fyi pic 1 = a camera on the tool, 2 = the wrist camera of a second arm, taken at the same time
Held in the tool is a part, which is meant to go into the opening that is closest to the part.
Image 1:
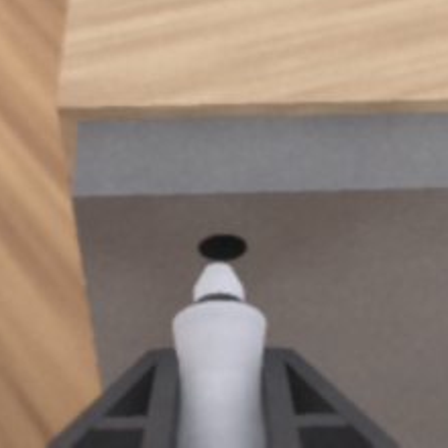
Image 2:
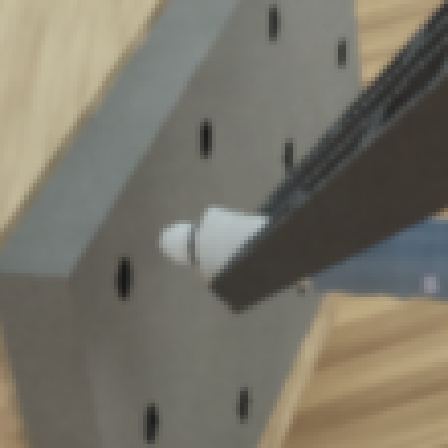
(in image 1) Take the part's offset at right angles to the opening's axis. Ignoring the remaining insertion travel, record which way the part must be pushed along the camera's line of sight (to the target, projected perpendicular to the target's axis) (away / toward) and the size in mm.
Away, 5.9 mm
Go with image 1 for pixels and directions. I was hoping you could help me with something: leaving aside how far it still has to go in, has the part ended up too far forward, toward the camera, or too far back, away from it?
forward
